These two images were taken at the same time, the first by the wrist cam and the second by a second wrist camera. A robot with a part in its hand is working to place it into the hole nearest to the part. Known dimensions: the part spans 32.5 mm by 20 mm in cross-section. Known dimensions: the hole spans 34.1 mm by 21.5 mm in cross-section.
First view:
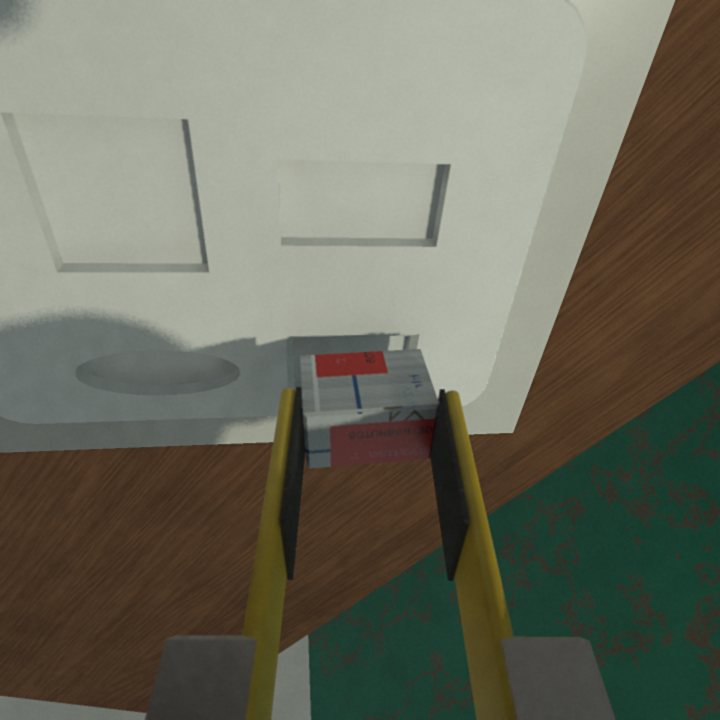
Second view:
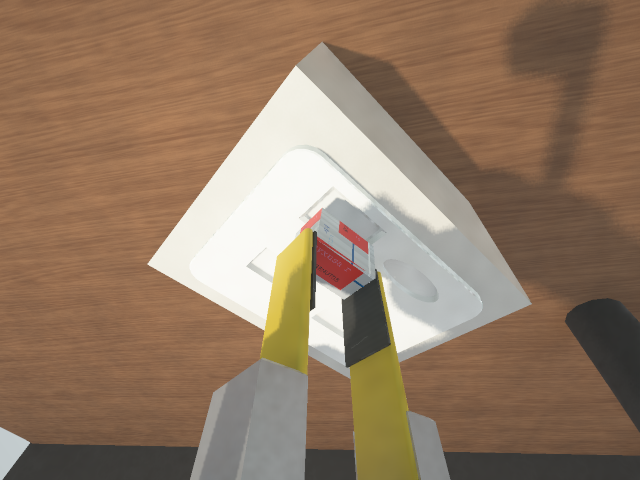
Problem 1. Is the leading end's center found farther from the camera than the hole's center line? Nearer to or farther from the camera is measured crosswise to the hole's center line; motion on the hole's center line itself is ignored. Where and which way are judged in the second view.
Yes

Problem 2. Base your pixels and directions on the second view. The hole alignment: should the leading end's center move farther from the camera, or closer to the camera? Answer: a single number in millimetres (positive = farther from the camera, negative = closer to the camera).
-2.0

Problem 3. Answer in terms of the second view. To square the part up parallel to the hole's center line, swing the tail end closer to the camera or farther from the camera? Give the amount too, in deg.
0 degrees

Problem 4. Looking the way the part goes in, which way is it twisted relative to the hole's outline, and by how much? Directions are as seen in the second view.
Counterclockwise, 2°

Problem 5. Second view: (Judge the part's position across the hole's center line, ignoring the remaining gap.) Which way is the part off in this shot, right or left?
It's off to the left.

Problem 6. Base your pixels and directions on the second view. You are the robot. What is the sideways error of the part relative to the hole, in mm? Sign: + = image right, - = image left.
-3.6 mm
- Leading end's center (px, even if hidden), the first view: (359, 378)
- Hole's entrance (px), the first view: (351, 369)
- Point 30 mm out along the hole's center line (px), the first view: (362, 445)
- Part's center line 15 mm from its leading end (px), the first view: (366, 416)
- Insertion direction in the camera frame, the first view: [-0.11, -0.64, 0.76]
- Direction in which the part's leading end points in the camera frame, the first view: [-0.12, -0.63, 0.76]
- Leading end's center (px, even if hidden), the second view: (335, 238)
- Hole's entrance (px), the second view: (343, 225)
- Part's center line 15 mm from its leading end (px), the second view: (332, 259)
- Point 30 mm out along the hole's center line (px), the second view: (341, 266)
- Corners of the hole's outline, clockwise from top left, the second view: (303, 218), (333, 191), (381, 233), (351, 255)
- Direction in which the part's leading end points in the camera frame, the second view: [0.09, -0.60, 0.80]
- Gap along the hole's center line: 8.5 mm
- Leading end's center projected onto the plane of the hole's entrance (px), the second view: (335, 228)
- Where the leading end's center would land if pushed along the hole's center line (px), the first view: (356, 359)
